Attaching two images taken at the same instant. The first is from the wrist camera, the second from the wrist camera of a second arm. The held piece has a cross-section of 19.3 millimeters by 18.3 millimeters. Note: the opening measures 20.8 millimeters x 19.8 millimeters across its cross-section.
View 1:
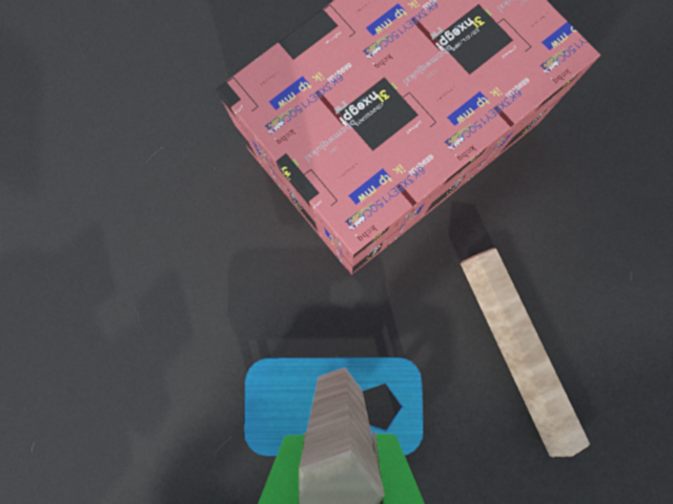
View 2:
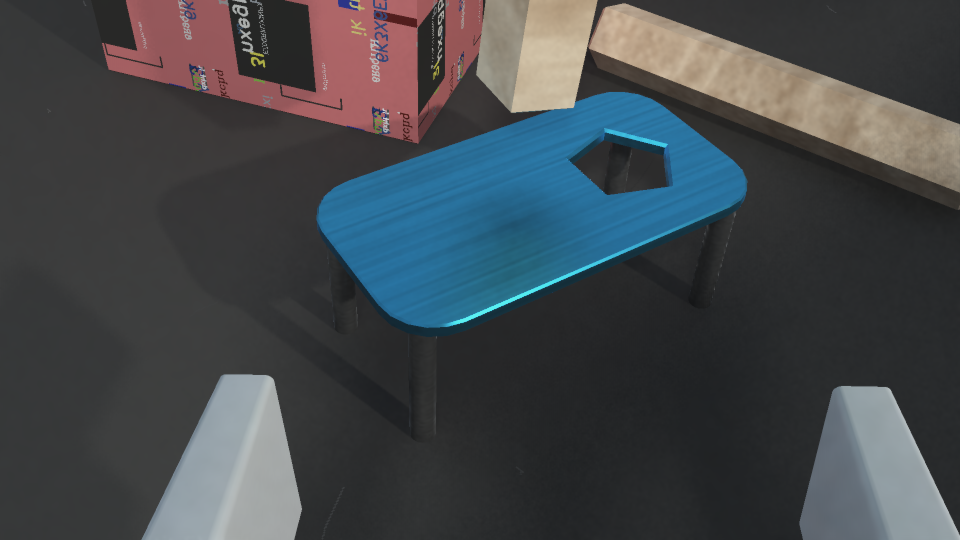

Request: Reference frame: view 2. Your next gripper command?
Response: Swing the held piece's tail end 5 degrees left and 4 degrees away from the camera, pivoting on its tip. Shift the held piece 19.7 mm right and 4.4 mm away from the camera. Then guide it straight in.
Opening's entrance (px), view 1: [378, 407]
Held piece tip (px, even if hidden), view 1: [338, 390]
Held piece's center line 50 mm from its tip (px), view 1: [337, 424]
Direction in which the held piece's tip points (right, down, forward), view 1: [0.00, 0.06, 1.00]
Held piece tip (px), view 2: [529, 85]
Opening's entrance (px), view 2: [623, 161]
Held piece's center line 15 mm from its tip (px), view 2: [541, 17]
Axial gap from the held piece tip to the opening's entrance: 18.1 mm
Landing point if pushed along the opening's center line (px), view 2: [523, 163]
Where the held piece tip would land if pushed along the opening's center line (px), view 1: [338, 385]
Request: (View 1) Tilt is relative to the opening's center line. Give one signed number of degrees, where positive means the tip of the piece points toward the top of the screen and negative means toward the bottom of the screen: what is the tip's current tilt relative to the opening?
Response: 6
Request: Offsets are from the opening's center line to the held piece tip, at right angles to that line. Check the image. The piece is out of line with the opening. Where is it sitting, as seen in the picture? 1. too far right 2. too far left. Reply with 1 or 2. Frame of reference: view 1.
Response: 2
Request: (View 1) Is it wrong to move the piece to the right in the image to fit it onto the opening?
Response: No
